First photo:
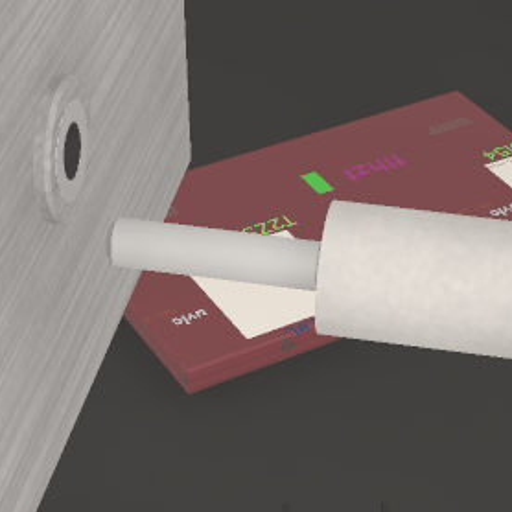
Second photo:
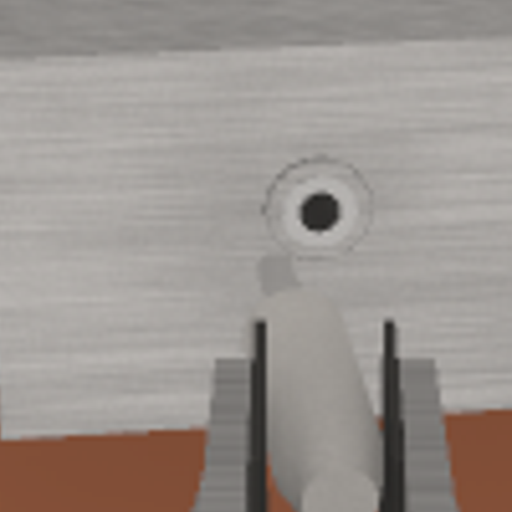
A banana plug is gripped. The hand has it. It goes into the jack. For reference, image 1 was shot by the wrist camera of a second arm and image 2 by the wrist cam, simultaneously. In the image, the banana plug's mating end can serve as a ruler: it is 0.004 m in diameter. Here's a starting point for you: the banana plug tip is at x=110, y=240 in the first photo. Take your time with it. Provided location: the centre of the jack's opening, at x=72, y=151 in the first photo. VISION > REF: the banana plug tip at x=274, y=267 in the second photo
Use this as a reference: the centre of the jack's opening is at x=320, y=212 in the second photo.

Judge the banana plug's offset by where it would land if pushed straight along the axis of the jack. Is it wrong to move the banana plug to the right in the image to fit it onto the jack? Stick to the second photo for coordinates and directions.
No
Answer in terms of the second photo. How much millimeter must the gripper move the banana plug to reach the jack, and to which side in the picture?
6.6 mm to the right
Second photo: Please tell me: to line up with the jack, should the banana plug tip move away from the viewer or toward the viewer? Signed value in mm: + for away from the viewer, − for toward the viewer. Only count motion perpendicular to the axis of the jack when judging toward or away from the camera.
-2.7
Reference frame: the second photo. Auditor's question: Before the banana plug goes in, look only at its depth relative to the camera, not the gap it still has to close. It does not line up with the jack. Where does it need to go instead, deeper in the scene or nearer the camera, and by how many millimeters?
Nearer the camera, 2.7 mm
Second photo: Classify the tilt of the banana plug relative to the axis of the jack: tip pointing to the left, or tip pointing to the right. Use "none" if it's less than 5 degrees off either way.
none
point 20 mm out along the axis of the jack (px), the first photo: x=308, y=179
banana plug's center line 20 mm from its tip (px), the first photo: x=350, y=270
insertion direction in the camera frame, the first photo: [-0.99, -0.14, 0.10]
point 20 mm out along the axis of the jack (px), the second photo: x=345, y=284
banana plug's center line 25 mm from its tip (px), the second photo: x=302, y=366
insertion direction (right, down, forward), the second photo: [-0.12, -0.44, 0.89]
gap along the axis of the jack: 4.5 mm
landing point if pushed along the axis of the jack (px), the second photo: x=270, y=250
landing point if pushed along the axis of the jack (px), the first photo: x=57, y=234
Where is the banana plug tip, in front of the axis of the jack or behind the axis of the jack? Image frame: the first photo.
in front
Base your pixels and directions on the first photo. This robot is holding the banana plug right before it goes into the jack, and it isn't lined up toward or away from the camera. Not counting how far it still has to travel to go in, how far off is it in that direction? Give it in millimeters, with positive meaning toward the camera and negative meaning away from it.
+2.2 mm
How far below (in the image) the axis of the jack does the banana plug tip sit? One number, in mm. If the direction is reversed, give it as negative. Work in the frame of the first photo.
6.8
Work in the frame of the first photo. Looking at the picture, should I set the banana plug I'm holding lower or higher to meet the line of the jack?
higher
